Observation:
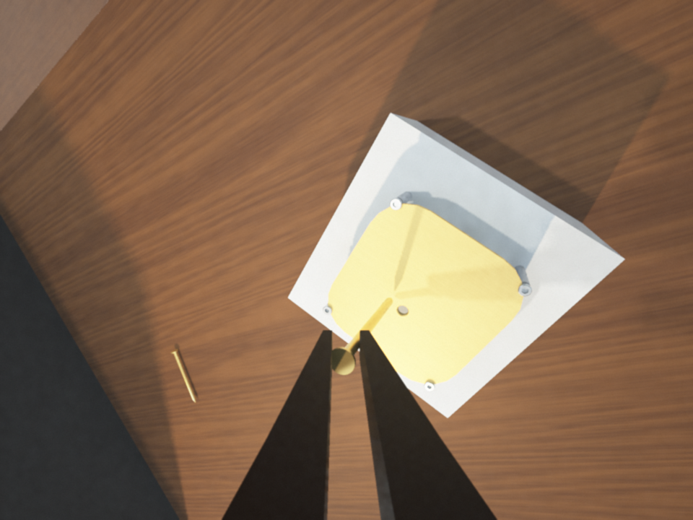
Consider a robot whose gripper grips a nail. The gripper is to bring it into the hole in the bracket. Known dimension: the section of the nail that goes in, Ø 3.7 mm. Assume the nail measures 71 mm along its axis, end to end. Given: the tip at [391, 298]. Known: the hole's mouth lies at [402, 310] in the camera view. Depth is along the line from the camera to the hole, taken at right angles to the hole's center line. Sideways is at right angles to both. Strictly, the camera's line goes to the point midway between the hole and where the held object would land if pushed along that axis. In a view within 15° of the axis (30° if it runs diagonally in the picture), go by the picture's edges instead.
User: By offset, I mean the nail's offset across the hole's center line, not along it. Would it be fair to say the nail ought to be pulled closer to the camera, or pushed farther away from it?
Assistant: pushed
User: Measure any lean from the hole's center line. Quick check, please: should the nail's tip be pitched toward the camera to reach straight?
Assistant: Yes
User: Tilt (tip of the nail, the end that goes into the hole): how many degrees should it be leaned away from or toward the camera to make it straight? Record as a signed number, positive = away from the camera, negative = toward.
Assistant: -9°
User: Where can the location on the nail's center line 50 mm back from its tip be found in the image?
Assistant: [362, 335]
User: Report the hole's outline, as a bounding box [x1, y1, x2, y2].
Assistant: [397, 305, 407, 315]
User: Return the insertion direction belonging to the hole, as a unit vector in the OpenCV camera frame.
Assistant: [0.37, -0.31, 0.87]
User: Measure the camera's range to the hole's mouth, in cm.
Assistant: 17.4 cm
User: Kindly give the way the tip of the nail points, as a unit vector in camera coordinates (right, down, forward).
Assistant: [0.35, -0.16, 0.92]
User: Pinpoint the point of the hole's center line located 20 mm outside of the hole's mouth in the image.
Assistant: [393, 330]
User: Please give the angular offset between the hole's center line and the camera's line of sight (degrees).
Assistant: 29°
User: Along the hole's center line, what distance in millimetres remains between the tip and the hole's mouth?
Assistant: 2.7 mm
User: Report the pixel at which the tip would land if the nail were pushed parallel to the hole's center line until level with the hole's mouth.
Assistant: [392, 296]
